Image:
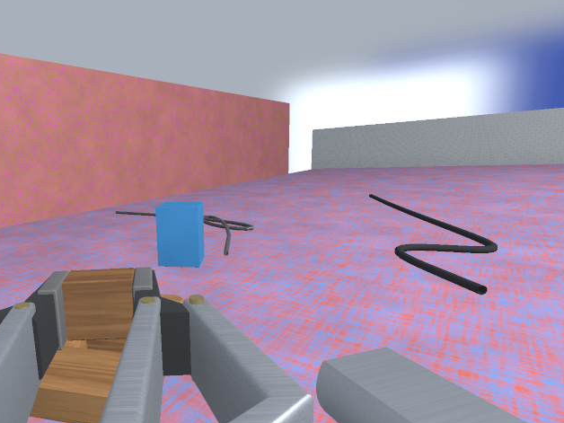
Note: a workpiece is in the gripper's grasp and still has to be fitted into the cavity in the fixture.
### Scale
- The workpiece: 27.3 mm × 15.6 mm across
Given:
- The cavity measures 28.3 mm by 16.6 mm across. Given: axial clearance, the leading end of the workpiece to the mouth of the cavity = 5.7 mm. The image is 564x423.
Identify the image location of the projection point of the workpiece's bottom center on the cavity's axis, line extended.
(105, 325)
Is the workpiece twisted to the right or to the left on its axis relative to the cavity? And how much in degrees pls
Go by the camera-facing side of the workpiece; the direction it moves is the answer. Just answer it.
right, 15°
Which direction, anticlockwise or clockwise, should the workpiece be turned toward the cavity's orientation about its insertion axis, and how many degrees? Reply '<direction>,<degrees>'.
clockwise,15
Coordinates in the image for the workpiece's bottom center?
(104, 330)
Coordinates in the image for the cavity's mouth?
(106, 337)
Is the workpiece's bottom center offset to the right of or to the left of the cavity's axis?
left
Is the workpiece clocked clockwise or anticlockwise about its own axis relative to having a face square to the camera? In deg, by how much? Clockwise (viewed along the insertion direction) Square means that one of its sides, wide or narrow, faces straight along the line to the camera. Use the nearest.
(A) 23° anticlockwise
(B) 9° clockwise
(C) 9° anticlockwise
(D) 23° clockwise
B
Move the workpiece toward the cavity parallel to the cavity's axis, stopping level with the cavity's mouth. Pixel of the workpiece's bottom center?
(105, 343)
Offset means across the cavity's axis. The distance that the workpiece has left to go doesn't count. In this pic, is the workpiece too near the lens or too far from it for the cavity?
Too near
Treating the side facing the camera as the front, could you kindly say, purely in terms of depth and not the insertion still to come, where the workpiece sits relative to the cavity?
In front of it
